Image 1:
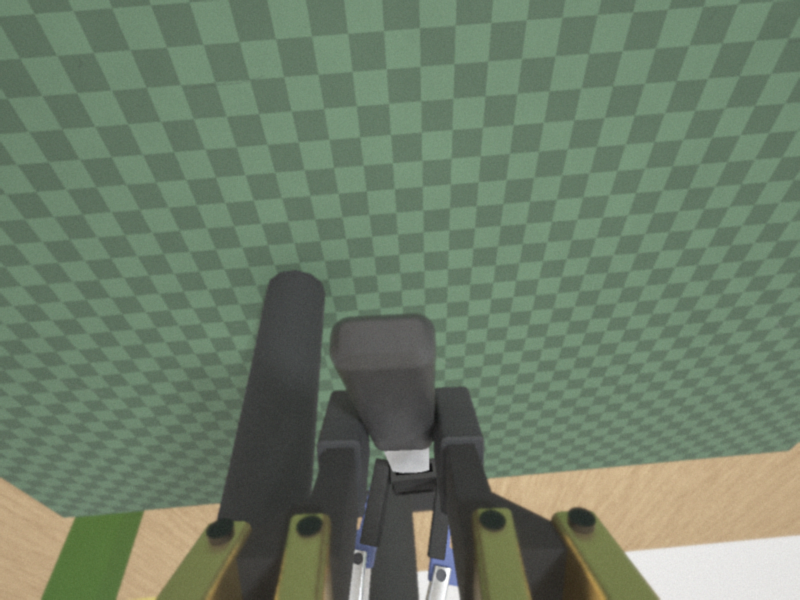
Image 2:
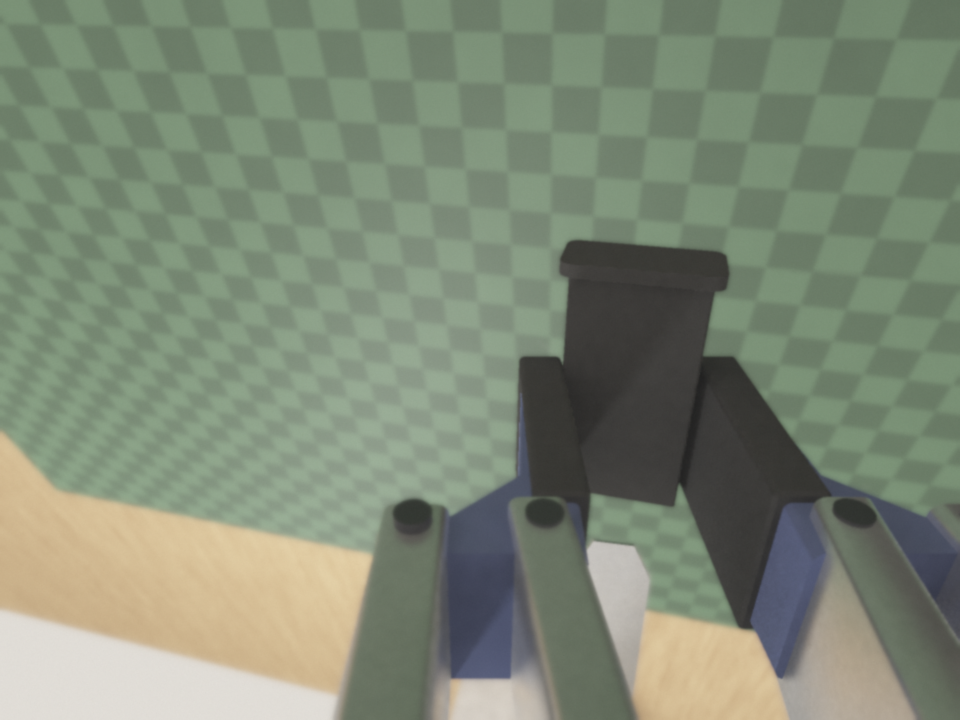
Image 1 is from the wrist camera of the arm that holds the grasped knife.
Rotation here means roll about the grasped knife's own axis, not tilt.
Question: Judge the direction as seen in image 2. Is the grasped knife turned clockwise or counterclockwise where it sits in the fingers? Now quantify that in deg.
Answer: 0°
